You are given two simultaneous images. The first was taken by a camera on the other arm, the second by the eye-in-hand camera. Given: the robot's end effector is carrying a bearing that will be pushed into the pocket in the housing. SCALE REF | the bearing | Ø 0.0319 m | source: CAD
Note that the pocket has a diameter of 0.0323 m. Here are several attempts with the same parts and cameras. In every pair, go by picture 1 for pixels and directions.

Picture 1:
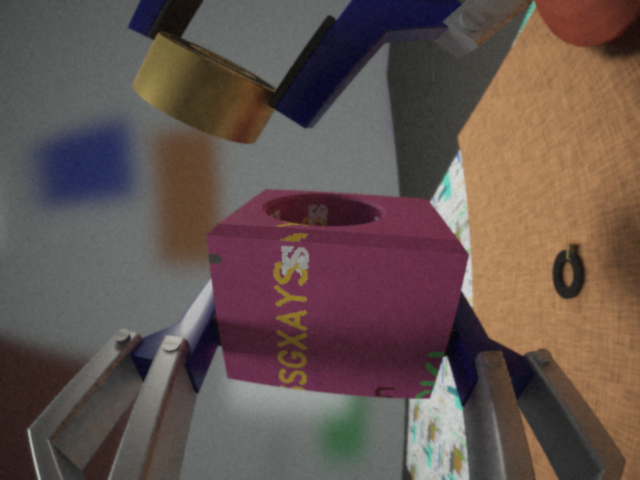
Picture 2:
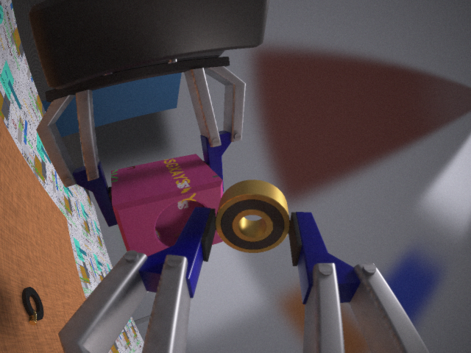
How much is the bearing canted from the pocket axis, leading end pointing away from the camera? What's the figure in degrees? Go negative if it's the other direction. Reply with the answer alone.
10.2
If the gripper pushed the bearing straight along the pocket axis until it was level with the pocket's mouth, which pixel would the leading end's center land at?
[202, 222]
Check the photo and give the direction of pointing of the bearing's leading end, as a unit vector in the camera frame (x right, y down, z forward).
[-0.55, 0.74, 0.37]

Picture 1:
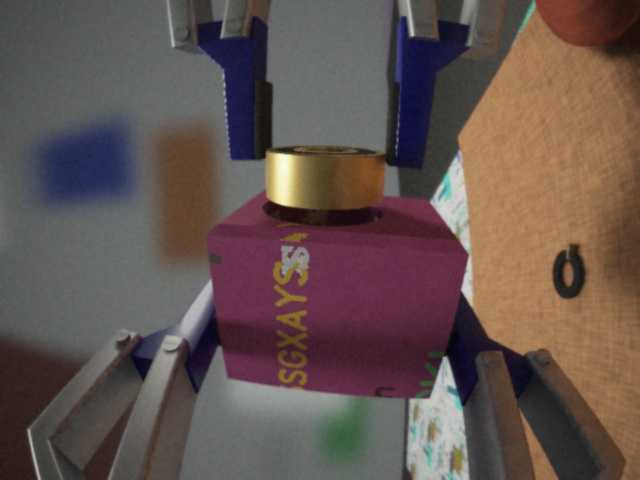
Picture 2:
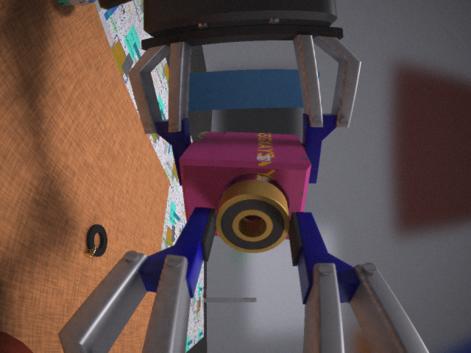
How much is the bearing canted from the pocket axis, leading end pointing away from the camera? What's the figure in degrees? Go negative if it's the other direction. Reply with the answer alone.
0.0
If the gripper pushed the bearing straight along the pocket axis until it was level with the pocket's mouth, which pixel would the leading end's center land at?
[324, 207]
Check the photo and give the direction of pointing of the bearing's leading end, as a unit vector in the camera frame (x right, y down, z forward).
[-0.03, 0.93, 0.38]

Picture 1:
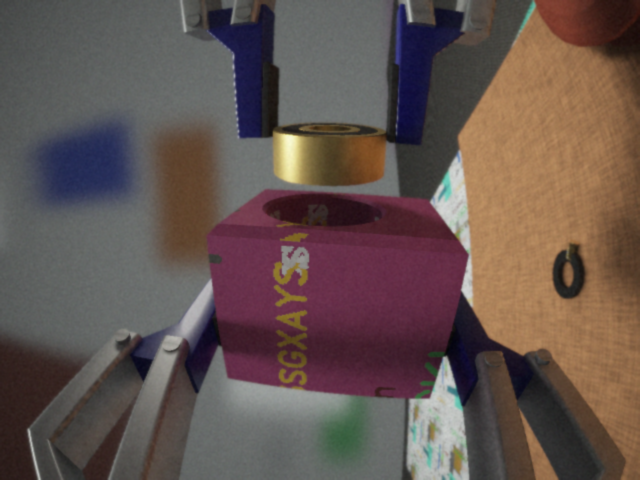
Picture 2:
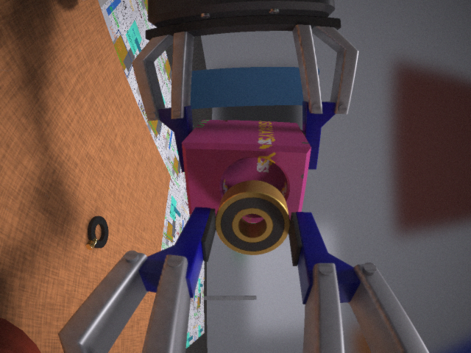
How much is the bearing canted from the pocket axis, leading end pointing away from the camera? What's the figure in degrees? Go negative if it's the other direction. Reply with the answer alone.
6.0
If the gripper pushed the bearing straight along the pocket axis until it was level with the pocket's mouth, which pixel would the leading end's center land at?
[328, 201]
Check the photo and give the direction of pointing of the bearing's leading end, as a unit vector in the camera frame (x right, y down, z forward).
[-0.01, 0.88, 0.47]

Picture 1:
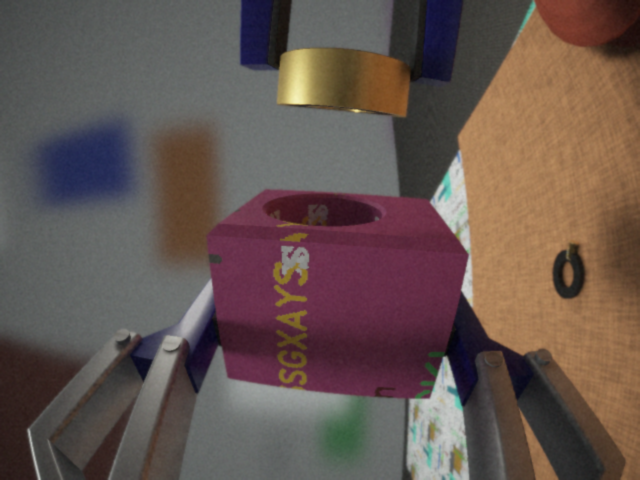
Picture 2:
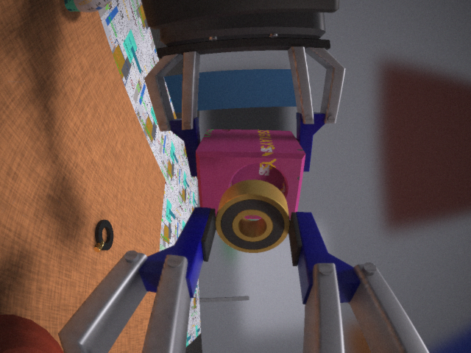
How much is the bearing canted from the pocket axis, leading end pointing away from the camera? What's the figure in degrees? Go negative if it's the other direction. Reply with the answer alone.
0.3
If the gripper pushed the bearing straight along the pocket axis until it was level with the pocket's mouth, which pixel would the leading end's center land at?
[337, 212]
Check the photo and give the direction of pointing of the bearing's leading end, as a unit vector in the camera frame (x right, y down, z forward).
[-0.08, 0.92, 0.38]

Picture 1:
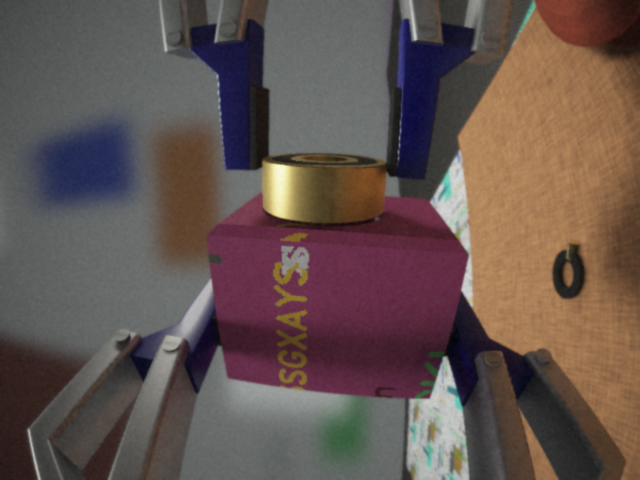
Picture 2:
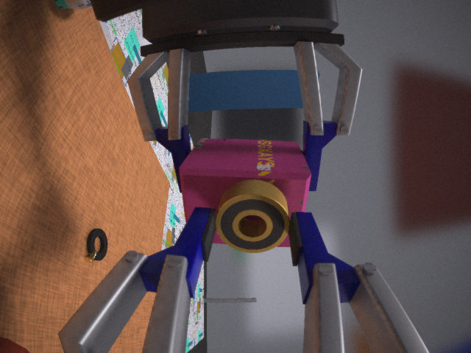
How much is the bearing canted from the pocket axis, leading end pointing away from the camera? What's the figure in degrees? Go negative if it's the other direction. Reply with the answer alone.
0.0
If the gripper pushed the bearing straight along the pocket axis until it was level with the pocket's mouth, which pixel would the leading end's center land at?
[323, 210]
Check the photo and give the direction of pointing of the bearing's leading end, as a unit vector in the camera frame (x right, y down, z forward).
[-0.03, 0.93, 0.38]

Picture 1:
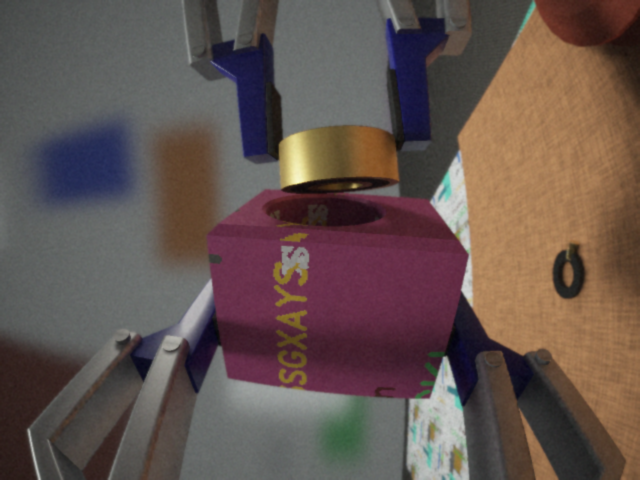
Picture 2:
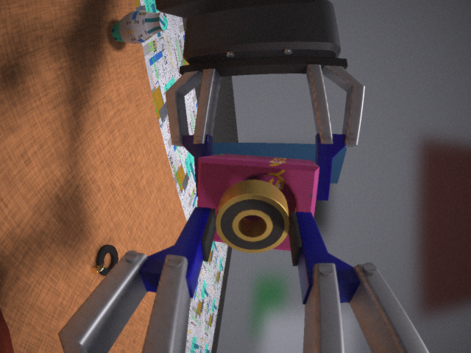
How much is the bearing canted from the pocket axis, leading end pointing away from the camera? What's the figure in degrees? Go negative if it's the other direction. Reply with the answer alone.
-18.8
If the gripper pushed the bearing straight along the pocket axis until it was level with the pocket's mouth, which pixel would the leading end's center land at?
[339, 208]
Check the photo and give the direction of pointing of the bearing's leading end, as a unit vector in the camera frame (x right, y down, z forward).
[0.07, 1.00, 0.06]
